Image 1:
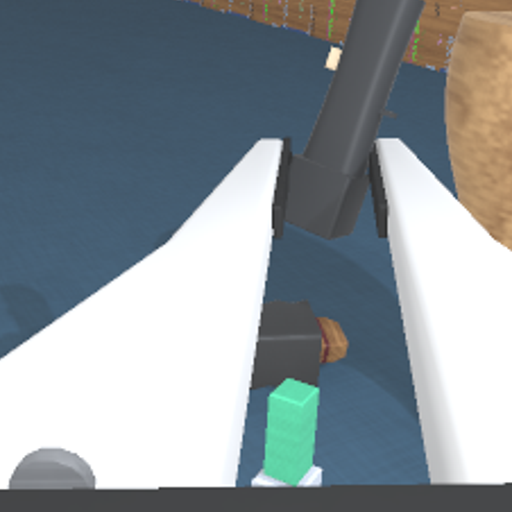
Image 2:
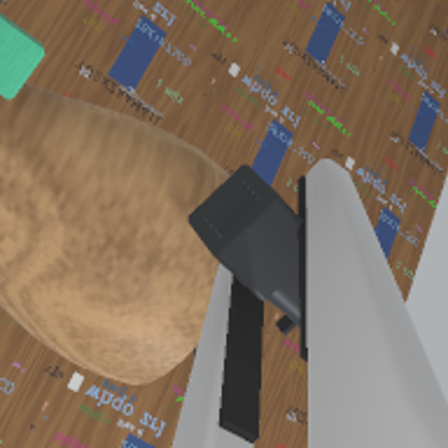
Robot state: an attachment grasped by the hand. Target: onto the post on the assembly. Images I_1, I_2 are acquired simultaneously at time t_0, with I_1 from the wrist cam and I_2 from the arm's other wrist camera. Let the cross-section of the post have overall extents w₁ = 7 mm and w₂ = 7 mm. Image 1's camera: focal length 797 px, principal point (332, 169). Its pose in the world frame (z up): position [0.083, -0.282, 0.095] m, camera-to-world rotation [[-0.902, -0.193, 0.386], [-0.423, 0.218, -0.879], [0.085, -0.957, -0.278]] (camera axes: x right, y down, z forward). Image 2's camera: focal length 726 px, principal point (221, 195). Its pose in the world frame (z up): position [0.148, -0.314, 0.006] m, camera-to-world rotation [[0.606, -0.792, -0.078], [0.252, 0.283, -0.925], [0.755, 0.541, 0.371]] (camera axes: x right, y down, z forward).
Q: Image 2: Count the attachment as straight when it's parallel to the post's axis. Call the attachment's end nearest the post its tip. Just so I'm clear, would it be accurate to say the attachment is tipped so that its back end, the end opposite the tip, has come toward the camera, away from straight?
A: No
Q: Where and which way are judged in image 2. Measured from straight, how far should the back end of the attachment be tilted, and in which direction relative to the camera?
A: 13°, toward the camera
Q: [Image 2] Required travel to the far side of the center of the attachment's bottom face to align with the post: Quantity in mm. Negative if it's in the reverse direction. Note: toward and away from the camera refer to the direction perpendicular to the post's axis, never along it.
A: -3.2
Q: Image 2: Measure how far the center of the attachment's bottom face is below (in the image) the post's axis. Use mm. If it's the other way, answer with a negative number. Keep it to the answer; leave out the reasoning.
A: -0.8
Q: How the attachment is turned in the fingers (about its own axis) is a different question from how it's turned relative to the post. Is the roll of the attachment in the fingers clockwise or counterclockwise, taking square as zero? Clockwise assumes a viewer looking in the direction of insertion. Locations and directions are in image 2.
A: Clockwise
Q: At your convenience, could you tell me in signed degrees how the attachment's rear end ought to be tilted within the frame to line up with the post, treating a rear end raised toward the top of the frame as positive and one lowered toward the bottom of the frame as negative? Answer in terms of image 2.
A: +8°
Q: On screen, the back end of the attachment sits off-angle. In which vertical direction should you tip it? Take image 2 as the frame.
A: Up
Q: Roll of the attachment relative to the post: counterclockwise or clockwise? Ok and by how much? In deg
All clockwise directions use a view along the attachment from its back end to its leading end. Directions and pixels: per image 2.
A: Counterclockwise, 1°
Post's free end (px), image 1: (294, 390)
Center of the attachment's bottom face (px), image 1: (313, 225)
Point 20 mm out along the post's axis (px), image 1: (302, 293)
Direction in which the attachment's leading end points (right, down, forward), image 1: [-0.32, 0.94, 0.14]
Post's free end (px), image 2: (29, 73)
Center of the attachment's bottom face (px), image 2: (230, 207)
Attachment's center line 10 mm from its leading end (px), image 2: (269, 247)
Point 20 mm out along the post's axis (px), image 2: (163, 167)
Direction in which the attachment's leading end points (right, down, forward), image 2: [-0.57, -0.59, -0.57]
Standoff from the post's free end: 32.1 mm
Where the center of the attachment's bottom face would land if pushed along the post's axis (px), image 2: (31, 66)
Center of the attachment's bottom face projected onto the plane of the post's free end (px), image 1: (300, 381)
